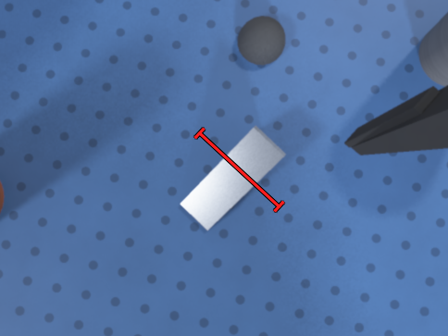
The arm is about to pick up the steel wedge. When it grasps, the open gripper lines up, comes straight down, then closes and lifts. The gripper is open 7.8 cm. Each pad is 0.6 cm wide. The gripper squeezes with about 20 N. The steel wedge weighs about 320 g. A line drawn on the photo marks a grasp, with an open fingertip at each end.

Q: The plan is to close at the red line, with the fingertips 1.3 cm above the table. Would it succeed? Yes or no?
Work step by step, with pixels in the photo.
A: Open fingertips: [199, 133] and [279, 206]
Way in: clear.
The fingers overlap it by 1.6 cm from their tips.
Width at the pads: 2.7 cm
Once gripped, the pads press on it head-on.
Weight: about 320 g
Center of mass: [238, 172], 0.2 cm horizontally from the middle of where it's gripped
The pads can hold that.
Answer: Yes
